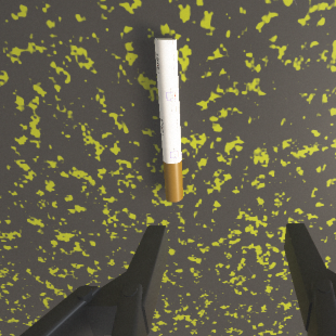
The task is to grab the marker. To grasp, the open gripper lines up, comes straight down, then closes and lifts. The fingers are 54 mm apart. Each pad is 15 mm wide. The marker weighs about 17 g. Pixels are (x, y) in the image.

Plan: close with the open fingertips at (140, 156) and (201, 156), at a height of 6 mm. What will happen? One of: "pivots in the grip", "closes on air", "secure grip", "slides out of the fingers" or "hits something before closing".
secure grip
